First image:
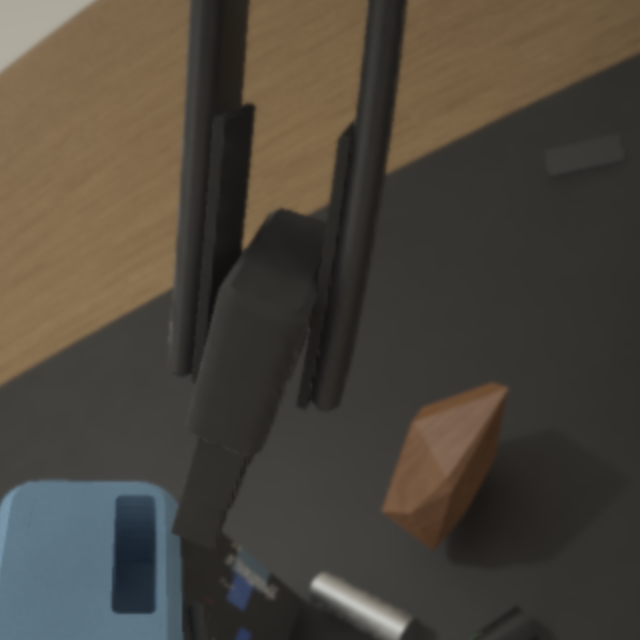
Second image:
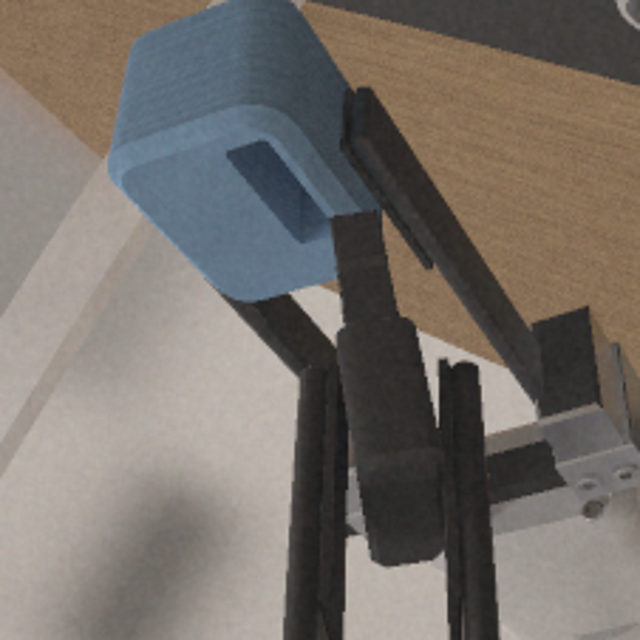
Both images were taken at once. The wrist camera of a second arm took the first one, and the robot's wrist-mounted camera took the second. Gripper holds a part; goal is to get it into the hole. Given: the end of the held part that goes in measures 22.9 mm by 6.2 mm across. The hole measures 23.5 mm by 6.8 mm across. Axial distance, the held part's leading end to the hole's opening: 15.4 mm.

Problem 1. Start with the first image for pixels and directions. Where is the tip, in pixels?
(214,492)
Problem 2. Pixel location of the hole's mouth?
(134,550)
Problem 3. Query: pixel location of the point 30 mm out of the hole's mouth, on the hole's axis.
(135,406)
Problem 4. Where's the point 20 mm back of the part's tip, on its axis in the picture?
(250,379)
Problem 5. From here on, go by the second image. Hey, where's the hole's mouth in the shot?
(283,194)
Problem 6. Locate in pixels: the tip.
(359,266)
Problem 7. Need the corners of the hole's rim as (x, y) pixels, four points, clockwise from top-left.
(222,152), (265,138), (340,233), (299,244)
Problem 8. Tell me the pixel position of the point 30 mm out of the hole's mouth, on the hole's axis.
(277,375)
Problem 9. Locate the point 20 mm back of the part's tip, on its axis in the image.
(381,389)
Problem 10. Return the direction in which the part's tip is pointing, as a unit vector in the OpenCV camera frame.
[-0.17, -0.66, 0.73]
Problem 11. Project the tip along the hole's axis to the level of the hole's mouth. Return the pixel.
(357,178)
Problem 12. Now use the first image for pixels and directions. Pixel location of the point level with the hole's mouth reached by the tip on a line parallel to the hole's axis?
(206,558)
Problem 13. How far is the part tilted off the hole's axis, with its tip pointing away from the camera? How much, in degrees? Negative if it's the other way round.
-3
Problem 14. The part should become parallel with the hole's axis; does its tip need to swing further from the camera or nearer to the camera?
further
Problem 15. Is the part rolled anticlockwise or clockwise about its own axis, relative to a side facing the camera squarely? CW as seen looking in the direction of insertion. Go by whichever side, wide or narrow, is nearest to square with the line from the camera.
clockwise
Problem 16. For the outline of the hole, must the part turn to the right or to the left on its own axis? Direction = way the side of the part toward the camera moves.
right
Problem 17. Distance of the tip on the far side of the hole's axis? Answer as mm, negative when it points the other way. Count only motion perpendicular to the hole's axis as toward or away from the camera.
-0.5
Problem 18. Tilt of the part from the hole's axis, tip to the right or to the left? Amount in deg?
8° left
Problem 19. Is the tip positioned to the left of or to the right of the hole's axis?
right
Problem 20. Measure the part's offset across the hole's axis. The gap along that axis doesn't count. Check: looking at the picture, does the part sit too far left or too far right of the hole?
Too far right
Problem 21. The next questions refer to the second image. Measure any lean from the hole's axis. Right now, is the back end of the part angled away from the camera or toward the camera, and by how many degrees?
Toward the camera, 6 degrees
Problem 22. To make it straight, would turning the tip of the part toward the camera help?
Yes
